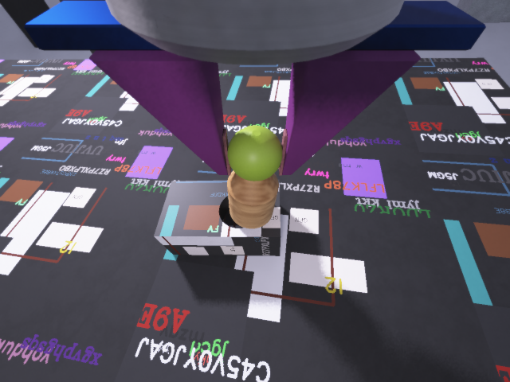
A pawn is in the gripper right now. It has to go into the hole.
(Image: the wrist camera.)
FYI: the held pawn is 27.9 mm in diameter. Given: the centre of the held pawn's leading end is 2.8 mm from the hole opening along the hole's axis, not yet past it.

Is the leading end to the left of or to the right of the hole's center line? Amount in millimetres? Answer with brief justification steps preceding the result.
Leading end at (251, 209), hole at (240, 208)
Gap along the axis ≈ 2.8 mm
Pushed straight in, it lands at (251, 211)
Its miss has a component of 10.7 px right
Scale that way ≈ 1.53 px/mm
Offset = 10.7 / 1.53 = 7.0 mm
=> right, 7.0 mm
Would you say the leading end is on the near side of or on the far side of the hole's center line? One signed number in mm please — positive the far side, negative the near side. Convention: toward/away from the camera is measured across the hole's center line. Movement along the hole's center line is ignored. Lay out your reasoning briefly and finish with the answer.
Leading end at (251, 209), hole at (240, 208)
Gap along the axis ≈ 2.8 mm
Pushed straight in, it lands at (251, 211)
Its miss has a component of 4.9 px to the near side
Scale that way ≈ 1.3 px/mm
Offset = 4.9 / 1.3 = 3.8 mm
=> -3.8
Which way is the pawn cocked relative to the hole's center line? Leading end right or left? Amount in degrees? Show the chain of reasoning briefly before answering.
Leading end at (251, 209)
50 mm back along its center line: (254, 155)
If it were straight, that would be at (241, 153)
The difference has a component of 12.2 px right
At about 2.16 px/mm, that's 12.2 / 2.16 = 5.6 mm
Its top leans asin(5.6 / 50) = 6° that way, so its leading end points left
=> left, 6 deg
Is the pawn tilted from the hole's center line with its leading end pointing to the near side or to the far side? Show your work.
Leading end at (251, 209)
50 mm back along its center line: (254, 155)
If it were straight, that would be at (241, 153)
The difference has a component of 3.9 px to the near side
At about 1.55 px/mm, that's 3.9 / 1.55 = 2.5 mm
Its top leans asin(2.5 / 50) = 3° that way, so its leading end points to the far side
=> far side
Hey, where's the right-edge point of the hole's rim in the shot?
(261, 204)
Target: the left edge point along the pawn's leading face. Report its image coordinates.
(230, 212)
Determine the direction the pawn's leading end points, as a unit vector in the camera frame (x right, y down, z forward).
[-0.05, 0.56, 0.83]
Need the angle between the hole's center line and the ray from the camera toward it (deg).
32 deg
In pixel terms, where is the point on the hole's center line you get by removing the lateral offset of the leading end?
(239, 206)
